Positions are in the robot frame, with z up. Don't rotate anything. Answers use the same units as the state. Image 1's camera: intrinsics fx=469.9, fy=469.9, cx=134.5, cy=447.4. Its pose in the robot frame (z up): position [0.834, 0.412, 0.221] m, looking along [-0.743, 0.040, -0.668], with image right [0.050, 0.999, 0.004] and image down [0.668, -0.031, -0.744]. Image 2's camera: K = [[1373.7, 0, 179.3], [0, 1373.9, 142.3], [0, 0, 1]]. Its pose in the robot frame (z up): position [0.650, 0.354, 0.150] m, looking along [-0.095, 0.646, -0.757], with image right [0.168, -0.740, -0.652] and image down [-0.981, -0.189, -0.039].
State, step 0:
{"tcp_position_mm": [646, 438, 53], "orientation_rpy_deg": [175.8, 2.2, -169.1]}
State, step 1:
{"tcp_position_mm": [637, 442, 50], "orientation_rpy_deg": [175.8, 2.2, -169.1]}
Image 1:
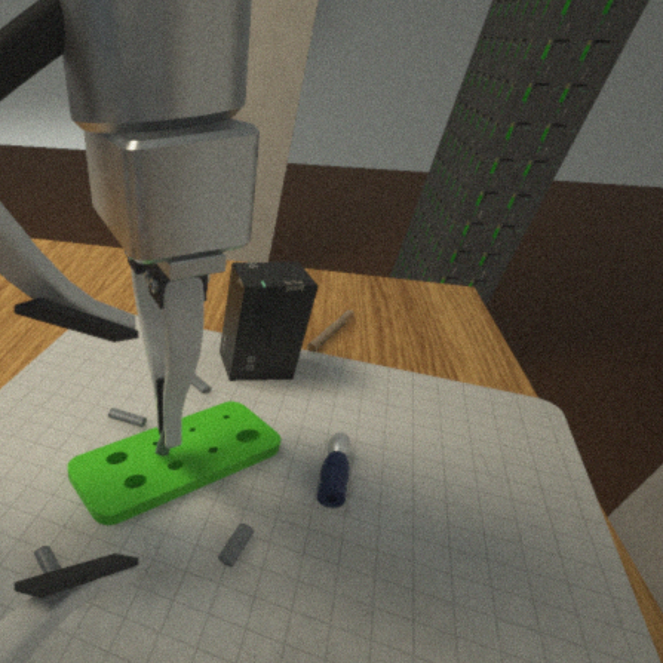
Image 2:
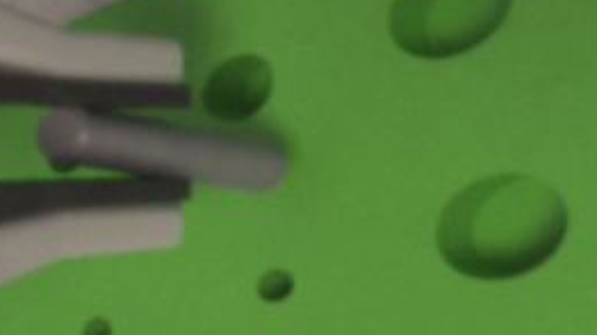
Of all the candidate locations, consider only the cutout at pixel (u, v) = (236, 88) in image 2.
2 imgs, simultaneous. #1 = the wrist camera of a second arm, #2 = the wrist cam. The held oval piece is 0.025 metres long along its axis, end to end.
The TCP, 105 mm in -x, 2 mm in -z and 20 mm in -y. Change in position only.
[-105, -20, -2]

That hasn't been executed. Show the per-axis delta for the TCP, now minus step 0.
[-9, 4, -3]

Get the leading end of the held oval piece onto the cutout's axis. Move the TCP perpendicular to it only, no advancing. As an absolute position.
[644, 450, 50]
